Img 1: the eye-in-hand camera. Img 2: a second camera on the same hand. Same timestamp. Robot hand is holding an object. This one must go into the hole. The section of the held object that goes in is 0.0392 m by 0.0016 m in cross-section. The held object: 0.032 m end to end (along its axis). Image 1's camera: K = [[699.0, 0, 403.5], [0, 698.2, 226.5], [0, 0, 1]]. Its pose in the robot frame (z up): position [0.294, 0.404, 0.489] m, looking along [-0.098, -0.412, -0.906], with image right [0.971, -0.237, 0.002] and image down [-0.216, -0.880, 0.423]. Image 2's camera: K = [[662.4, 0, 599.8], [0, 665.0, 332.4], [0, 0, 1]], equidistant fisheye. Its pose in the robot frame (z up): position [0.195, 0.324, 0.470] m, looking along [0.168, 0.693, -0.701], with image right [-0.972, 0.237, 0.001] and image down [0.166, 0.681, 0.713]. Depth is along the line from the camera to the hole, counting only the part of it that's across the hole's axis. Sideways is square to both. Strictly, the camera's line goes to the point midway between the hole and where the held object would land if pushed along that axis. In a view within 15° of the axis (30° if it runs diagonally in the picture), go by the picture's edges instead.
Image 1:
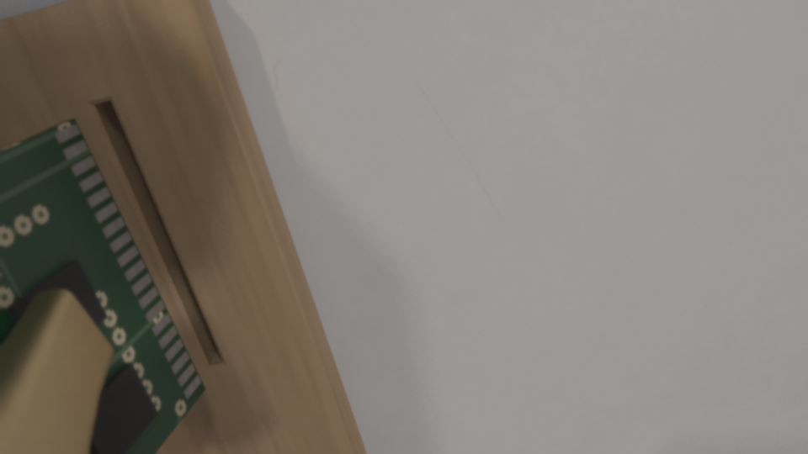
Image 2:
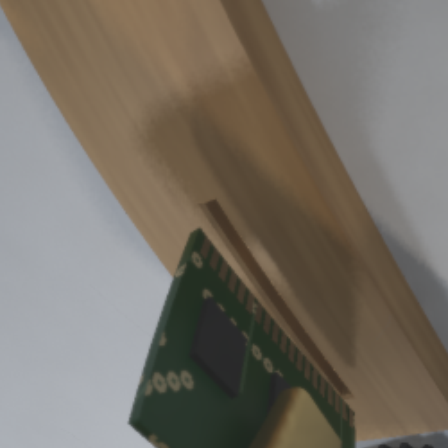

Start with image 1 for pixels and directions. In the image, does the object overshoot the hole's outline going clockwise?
No.

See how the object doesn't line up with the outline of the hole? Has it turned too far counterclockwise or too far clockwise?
counterclockwise

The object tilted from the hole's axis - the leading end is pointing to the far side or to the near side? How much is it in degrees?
Near side, 12°

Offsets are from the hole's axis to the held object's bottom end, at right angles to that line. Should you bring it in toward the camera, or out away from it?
In toward the camera

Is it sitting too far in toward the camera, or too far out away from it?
Too far out away from it

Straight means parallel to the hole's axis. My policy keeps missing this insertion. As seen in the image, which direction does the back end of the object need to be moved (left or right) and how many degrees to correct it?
Right, 11 degrees

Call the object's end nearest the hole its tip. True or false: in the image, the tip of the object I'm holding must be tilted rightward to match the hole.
False
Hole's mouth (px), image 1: [163, 246]
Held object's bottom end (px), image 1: [141, 264]
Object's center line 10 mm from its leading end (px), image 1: [90, 308]
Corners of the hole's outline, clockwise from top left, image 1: [92, 105], [108, 101], [222, 365], [208, 368]
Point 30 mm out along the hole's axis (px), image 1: [63, 391]
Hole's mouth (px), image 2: [281, 311]
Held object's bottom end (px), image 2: [278, 332]
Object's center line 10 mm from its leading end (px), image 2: [272, 383]
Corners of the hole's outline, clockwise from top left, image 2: [202, 205], [213, 201], [351, 396], [340, 397]
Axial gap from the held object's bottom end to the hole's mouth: 4.5 mm
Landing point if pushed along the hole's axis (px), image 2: [288, 309]
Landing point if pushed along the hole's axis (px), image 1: [153, 248]
